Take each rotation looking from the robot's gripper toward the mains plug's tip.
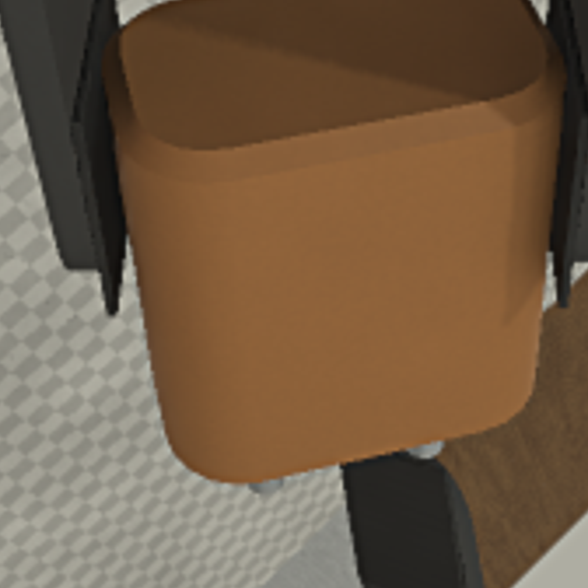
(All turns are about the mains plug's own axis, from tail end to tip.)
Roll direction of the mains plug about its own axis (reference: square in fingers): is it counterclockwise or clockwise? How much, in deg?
counterclockwise, 14°
